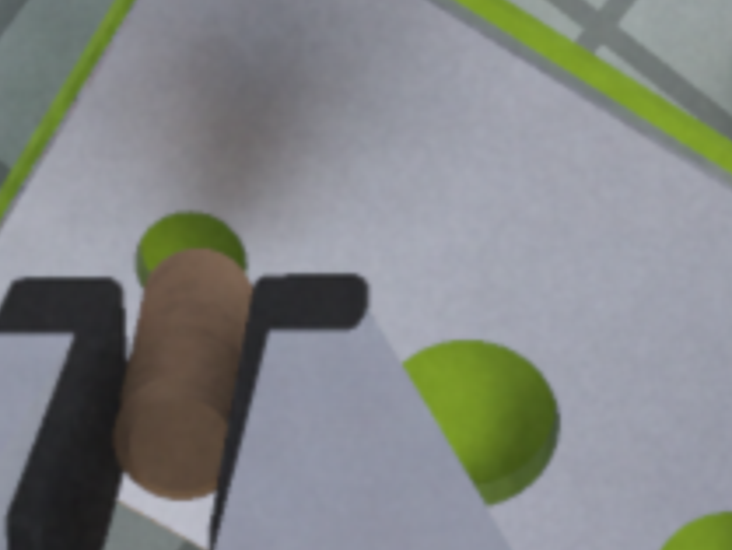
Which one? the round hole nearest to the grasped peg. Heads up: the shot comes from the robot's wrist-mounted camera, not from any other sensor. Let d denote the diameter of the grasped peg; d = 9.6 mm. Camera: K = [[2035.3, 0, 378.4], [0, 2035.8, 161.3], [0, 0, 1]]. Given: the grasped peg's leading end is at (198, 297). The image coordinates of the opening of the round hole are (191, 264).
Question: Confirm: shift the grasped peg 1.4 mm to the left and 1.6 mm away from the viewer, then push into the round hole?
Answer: Not yet. Swing the grasped peg's back end 2 degrees to the left and 5 degrees away from the viewer, pivoting on its leading end. Then make that move, and guide it straight in.
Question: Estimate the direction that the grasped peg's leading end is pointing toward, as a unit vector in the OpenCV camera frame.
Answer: [-0.05, -0.25, 0.97]
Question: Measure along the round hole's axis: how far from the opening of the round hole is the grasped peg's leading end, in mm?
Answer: 10.8 mm
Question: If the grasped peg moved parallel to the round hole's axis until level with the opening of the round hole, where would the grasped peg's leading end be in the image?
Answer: (209, 252)
